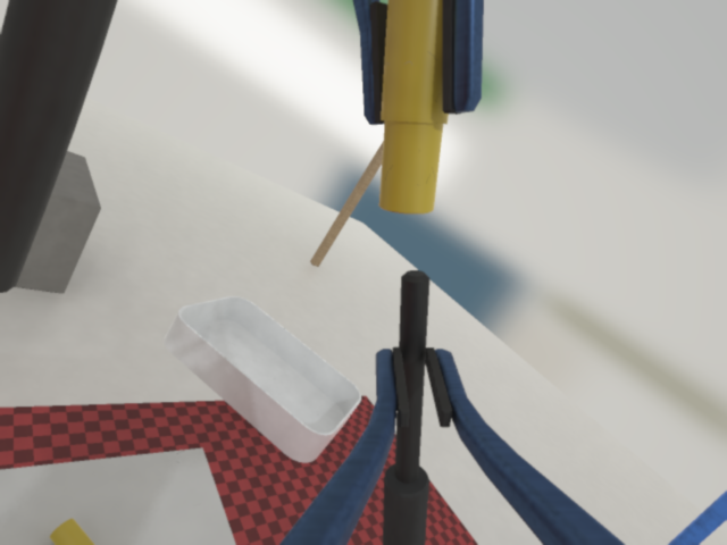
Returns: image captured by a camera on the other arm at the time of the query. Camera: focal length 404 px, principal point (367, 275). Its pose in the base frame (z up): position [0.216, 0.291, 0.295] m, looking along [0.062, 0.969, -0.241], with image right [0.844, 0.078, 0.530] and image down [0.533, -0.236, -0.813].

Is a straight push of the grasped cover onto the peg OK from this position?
No. Swing the grasped cover's back end 3 degrees left, pivoting on its leading end. Shift the grasped cover 2.7 mm right and 1.7 mm closer to the camera. Then slide it straight on.

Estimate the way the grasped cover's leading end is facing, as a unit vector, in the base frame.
[0.47, 0.12, -0.87]

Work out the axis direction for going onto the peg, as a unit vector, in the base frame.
[0.52, 0.09, -0.85]
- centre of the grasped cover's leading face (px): (406, 208)
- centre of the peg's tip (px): (415, 273)
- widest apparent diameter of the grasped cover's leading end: 55 px
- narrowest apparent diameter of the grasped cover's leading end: 11 px
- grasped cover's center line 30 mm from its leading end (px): (419, 55)
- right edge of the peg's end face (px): (425, 273)
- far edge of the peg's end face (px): (415, 270)
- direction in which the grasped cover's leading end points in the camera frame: [-0.05, 0.93, 0.36]
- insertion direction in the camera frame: [0.00, 0.95, 0.32]
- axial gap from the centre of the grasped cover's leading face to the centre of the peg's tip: 14.4 mm
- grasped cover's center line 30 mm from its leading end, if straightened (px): (411, 56)
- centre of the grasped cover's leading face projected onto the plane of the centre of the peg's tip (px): (404, 270)
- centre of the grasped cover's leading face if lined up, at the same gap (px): (418, 210)
